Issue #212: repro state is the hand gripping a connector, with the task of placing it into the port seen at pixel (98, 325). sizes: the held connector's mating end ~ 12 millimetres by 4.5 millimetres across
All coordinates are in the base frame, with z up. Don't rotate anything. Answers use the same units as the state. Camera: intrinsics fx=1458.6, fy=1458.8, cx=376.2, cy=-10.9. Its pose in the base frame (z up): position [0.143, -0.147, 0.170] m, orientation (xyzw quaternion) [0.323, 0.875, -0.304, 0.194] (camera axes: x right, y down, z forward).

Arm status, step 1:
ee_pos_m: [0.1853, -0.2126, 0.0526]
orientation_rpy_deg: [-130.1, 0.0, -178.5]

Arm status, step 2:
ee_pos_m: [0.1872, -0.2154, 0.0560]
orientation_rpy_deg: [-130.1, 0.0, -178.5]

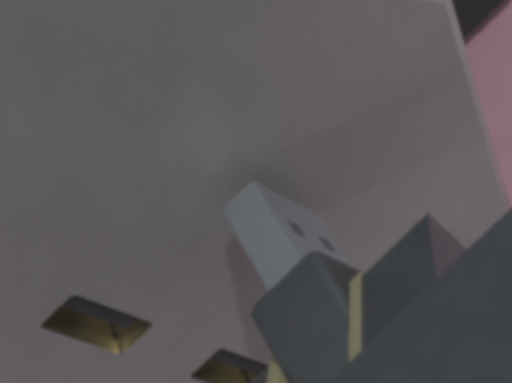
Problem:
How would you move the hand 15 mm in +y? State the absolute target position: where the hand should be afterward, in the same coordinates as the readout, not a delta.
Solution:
[0.1872, -0.2004, 0.0560]
